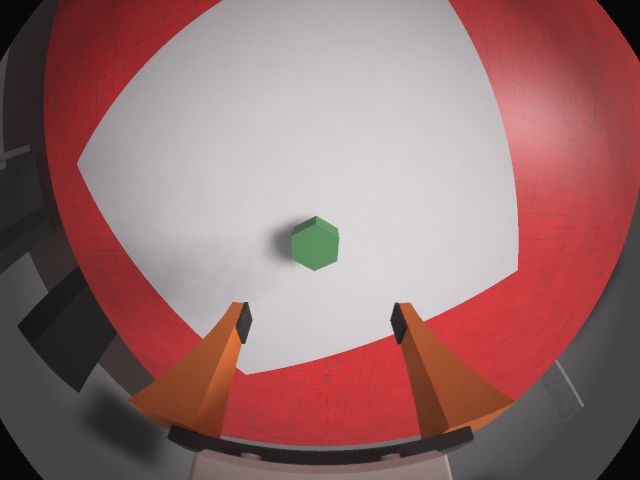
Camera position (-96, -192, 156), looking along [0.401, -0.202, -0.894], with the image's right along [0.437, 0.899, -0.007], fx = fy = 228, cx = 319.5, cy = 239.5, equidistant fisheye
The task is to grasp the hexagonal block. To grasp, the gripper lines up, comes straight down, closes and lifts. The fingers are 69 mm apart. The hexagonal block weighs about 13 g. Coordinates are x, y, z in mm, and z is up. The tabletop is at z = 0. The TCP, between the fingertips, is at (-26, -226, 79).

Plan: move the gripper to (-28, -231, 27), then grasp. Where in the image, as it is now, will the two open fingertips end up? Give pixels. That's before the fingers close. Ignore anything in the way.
(262, 256) and (365, 257)

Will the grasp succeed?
No.

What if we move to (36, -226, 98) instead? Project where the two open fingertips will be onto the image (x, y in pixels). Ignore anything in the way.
(308, 399) and (419, 390)

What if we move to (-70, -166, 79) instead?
(323, 168) and (489, 182)

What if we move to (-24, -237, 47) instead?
(251, 282) and (364, 283)
